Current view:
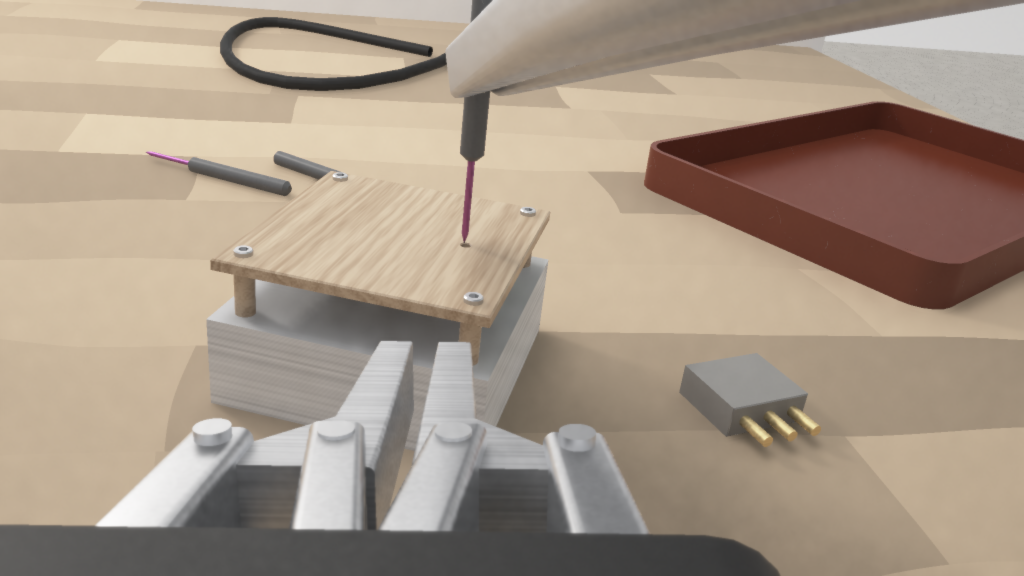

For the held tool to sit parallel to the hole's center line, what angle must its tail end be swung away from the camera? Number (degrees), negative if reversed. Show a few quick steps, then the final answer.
If it were straight, the held tool would be seen about 66° from end-on
It's seen about 66° from end-on
Its tail end leans 66 - 66 = 0°
=> 0
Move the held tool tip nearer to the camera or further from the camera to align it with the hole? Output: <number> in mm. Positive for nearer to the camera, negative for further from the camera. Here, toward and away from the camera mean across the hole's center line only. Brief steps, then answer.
Tip at [464, 242], hole at [465, 245]
Gap along the axis ≈ 0.2 mm
Pushed straight in, it lands at [464, 243]
Its miss has a component of 1.5 px further from the camera
Scale that way ≈ 1.59 px/mm
Offset = 1.5 / 1.59 = 0.9 mm
=> +0.9
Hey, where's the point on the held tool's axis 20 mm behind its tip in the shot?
[470, 168]
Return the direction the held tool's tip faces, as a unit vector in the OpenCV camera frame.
[-0.10, 0.89, 0.45]
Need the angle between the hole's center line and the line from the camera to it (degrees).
66
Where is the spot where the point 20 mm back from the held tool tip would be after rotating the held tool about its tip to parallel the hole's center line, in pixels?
[470, 168]
